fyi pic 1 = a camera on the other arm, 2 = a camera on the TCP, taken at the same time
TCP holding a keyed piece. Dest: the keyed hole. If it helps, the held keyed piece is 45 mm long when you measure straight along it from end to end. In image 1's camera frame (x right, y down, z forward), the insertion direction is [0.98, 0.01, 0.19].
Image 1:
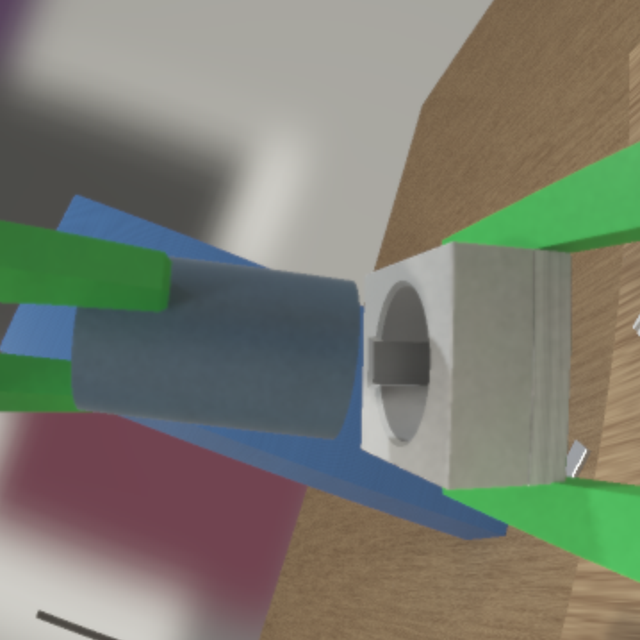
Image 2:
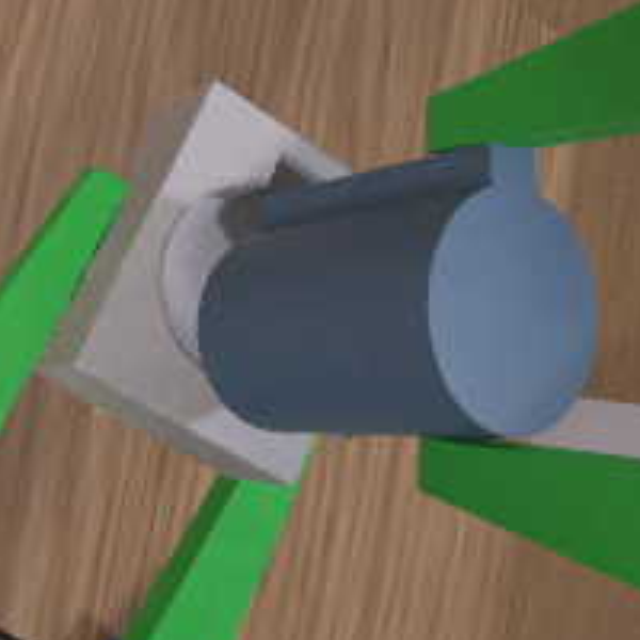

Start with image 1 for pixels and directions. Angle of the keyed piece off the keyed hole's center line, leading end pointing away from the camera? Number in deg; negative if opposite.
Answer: -4
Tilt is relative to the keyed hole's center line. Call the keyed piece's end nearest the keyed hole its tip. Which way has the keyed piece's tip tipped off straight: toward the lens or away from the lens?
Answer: Toward the lens, by 4°.
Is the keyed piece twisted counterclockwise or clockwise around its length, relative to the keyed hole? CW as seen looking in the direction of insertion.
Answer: counterclockwise
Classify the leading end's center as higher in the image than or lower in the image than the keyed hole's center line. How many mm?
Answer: 0.6 mm higher
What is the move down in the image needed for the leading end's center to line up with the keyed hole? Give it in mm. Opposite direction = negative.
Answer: +0.6
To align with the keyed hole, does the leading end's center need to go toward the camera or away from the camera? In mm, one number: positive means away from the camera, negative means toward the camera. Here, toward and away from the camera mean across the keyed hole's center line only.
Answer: +8.8
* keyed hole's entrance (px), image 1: (398, 363)
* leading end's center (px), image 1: (340, 359)
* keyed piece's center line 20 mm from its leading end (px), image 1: (229, 345)
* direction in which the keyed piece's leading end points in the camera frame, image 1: [0.99, 0.12, 0.13]
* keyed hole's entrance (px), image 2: (255, 282)
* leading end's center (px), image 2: (281, 331)
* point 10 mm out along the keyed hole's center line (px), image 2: (288, 277)
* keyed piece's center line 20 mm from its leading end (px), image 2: (374, 323)
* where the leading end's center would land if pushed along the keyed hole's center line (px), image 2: (235, 335)
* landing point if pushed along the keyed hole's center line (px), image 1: (414, 361)
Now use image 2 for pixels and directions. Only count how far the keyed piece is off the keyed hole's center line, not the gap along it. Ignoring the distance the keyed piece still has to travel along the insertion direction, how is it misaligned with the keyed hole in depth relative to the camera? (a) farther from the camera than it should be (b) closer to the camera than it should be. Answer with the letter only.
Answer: b
